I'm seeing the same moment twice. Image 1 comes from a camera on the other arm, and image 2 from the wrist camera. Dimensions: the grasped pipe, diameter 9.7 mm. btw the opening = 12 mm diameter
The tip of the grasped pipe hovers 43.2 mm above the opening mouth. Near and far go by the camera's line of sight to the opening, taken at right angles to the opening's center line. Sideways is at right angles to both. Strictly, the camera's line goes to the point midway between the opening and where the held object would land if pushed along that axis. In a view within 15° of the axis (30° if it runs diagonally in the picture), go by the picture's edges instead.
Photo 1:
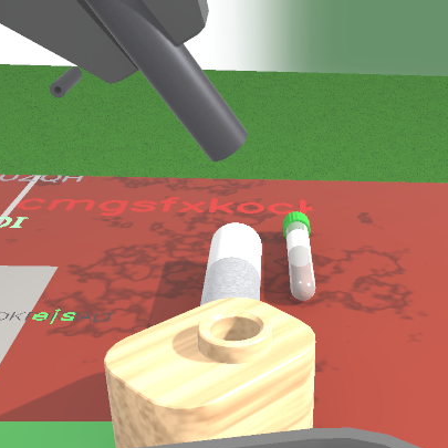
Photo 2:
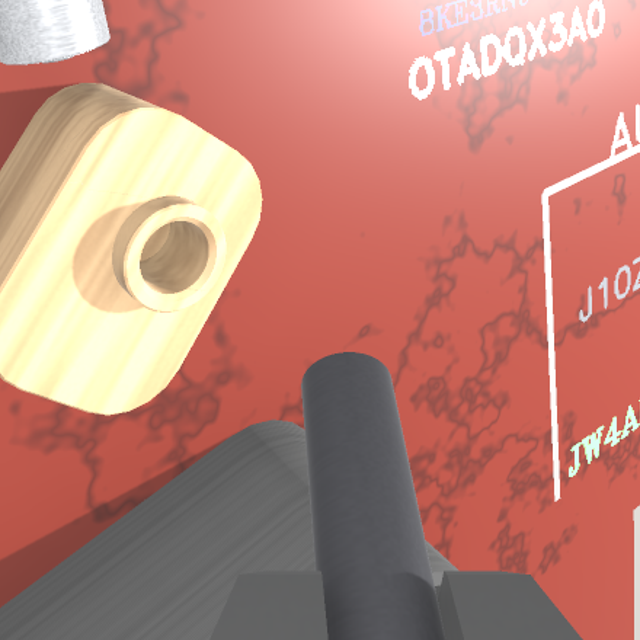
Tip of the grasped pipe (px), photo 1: (228, 145)
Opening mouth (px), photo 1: (234, 325)
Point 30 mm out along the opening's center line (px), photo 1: (231, 207)
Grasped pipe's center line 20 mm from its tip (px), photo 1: (168, 66)
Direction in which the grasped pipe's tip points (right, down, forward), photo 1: [0.49, 0.61, 0.62]
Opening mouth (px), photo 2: (177, 259)
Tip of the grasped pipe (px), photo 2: (346, 384)
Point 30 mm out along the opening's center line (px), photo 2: (283, 341)
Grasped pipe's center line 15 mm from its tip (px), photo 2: (364, 516)
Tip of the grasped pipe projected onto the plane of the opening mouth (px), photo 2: (174, 252)
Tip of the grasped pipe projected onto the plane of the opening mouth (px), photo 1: (233, 322)

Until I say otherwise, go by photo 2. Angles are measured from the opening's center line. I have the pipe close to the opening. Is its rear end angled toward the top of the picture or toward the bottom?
Bottom

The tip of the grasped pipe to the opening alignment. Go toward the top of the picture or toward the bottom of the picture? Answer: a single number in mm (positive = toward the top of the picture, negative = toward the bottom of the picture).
-0.5

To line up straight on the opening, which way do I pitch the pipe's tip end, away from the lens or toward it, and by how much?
Toward the lens, 10°

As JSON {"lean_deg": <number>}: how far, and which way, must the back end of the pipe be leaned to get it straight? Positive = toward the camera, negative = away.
{"lean_deg": -10}

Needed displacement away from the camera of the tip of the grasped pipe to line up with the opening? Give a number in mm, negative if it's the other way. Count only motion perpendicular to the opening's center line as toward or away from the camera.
1.3

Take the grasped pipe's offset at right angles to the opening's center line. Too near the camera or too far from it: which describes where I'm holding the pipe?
Too near the camera.
